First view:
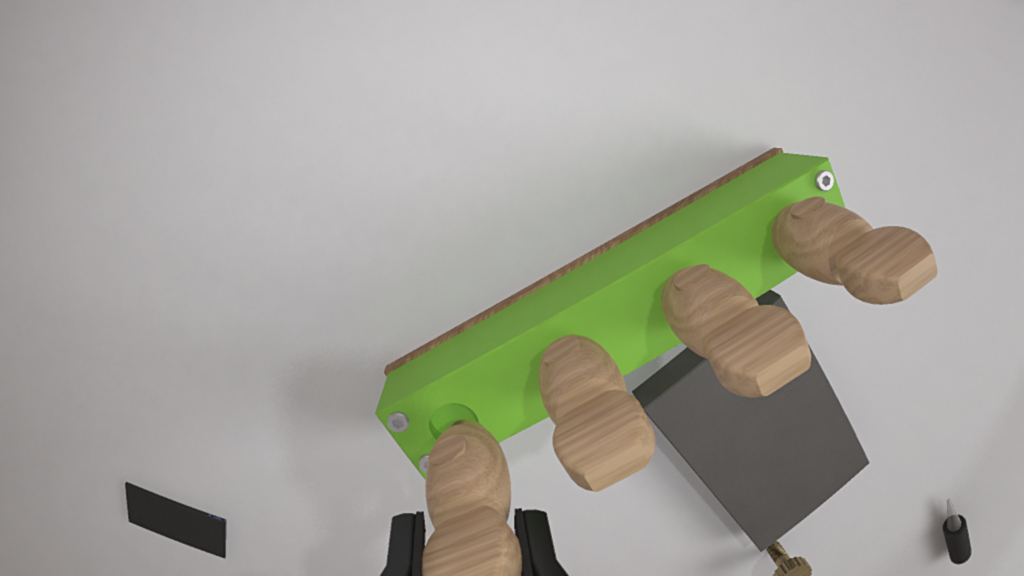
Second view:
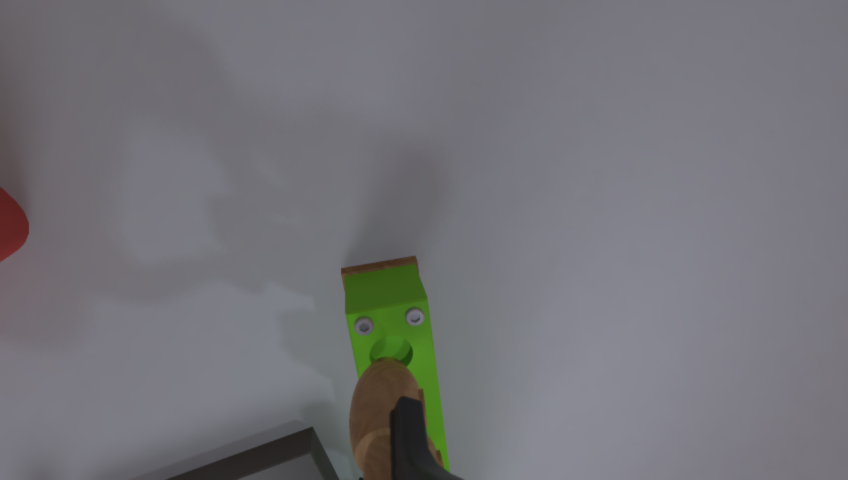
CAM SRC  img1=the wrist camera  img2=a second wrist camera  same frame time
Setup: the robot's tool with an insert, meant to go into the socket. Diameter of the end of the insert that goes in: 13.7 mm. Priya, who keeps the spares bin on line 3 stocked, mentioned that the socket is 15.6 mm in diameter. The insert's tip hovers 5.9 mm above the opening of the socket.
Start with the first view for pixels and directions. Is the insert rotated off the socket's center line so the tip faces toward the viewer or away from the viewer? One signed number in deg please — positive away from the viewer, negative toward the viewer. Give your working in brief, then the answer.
If it were straight, the insert would be seen about 31° from end-on
It's seen about 34° from end-on
Its rear end leans 34 - 31 = 3° away from the viewer, so its tip points toward the viewer
Answer: -3
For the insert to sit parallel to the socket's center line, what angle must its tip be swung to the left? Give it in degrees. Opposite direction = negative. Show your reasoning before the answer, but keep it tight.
Tip at x=466, y=437
50 mm back along its center line: x=471, y=557
If it were straight, that would be at x=465, y=547
The difference has a component of 5.9 px to the right
At about 4.42 px/mm, that's 5.9 / 4.42 = 1.3 mm
Its rear end leans asin(1.3 / 50) = 1° that way, so its tip points to the left
Answer: -1
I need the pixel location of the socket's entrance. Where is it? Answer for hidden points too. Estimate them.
x=454, y=425
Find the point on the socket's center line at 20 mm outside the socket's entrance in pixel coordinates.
x=452, y=459
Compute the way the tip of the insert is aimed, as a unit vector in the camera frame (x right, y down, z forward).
[-0.09, -0.33, 0.94]
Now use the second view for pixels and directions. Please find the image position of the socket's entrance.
x=391, y=354
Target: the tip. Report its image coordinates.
x=386, y=372
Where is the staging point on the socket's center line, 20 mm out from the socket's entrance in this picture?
x=397, y=389
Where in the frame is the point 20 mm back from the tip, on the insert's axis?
x=387, y=411
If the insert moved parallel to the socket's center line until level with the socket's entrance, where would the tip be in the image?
x=385, y=363
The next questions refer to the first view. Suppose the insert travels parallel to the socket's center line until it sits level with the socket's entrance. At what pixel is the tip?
x=466, y=427
